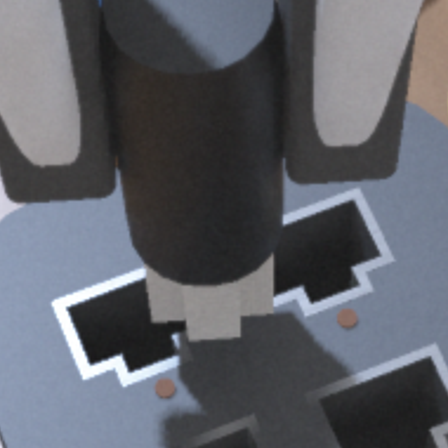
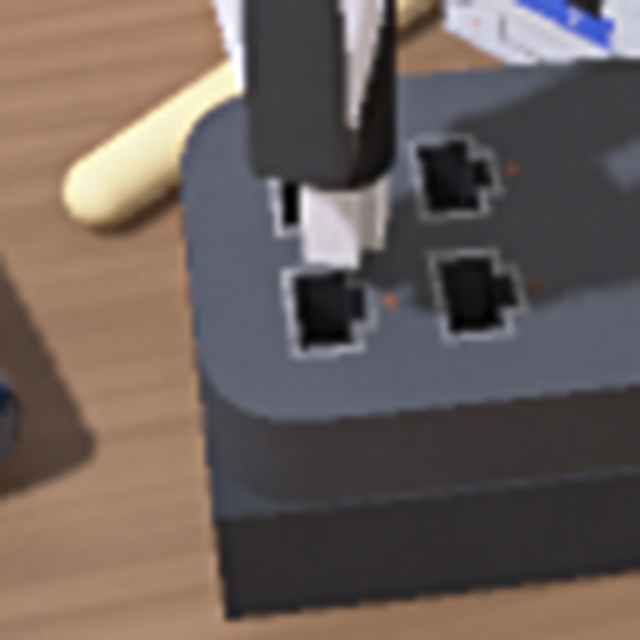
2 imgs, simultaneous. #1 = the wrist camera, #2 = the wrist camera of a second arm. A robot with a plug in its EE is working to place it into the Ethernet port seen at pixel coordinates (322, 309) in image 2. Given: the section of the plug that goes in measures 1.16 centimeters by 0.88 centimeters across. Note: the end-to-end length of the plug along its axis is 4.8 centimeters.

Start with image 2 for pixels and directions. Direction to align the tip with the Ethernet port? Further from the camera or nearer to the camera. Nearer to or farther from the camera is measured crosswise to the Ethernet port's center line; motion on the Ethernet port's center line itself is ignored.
nearer
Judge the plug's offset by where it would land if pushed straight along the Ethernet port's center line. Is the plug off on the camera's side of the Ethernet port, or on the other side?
the other side
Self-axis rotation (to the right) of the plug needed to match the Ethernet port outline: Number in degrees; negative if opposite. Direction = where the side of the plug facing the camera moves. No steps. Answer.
18
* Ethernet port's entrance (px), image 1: x=133, y=315
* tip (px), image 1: x=211, y=287
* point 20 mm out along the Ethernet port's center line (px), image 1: x=118, y=224
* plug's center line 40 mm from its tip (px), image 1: x=192, y=59
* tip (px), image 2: x=339, y=229
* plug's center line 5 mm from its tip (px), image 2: x=338, y=204
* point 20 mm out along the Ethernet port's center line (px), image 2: x=319, y=209
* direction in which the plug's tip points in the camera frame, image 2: [-0.03, 0.65, 0.76]
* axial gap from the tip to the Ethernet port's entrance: 6.7 mm
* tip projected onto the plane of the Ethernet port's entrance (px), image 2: x=340, y=261
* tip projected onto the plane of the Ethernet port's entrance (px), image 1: x=213, y=316
